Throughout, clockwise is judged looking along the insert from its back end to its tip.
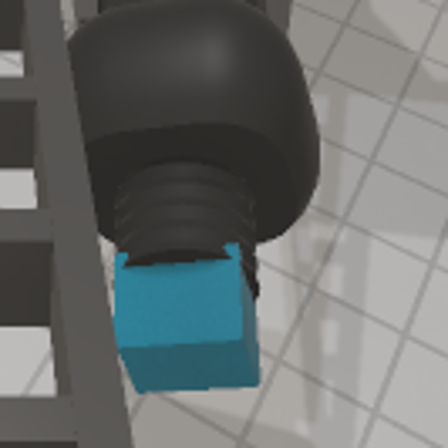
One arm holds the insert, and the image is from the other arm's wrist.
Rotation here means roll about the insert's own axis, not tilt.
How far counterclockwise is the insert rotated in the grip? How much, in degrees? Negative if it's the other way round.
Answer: -19.2

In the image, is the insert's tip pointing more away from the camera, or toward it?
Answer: toward

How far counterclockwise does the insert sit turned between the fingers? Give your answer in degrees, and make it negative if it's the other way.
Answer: -19.2
